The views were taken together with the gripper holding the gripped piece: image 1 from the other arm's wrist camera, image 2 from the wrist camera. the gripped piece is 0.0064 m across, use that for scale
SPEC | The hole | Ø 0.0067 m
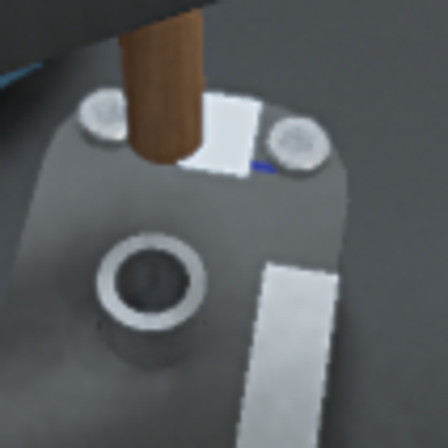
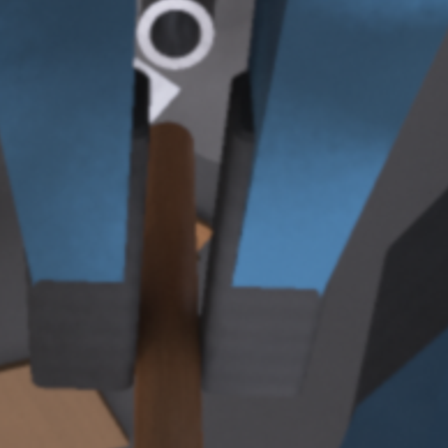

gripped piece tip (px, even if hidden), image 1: (166, 137)
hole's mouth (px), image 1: (151, 280)
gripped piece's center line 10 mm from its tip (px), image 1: (161, 53)
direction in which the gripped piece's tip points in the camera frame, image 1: [0.06, 0.77, 0.64]
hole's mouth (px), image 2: (175, 34)
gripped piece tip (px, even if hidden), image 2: (166, 142)
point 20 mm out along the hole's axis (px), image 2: (167, 130)
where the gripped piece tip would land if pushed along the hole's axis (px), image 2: (174, 46)
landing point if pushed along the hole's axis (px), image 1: (169, 273)
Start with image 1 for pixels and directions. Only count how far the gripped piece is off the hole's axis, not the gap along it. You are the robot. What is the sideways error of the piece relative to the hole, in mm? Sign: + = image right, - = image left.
+2 mm
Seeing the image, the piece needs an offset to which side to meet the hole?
The left
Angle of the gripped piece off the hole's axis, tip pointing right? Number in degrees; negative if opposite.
1
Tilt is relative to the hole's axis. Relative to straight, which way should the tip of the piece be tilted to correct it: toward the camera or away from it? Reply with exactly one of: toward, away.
away
